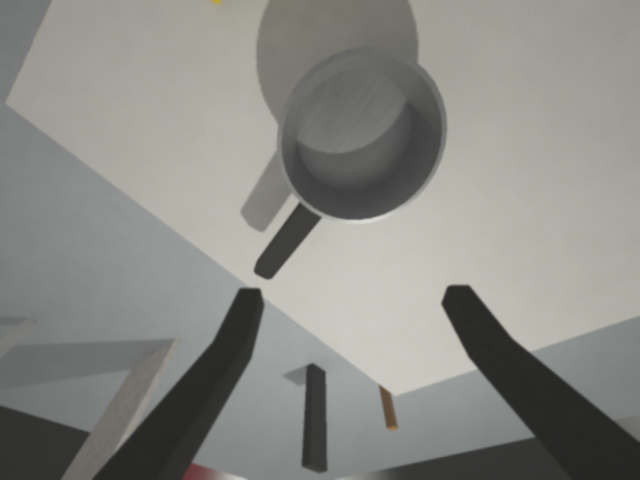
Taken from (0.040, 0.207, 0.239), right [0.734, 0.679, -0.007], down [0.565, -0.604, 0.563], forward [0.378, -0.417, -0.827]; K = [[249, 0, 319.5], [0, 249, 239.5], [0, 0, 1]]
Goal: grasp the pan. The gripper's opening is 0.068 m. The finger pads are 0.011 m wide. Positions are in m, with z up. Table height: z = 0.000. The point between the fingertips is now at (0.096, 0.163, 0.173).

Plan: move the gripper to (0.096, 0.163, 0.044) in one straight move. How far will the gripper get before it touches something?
About 0.123 m

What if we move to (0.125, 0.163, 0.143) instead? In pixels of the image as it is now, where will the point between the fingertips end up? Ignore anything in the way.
(384, 280)

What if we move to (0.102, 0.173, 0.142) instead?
(370, 242)

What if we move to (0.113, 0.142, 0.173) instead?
(342, 339)

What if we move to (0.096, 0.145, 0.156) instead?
(320, 288)
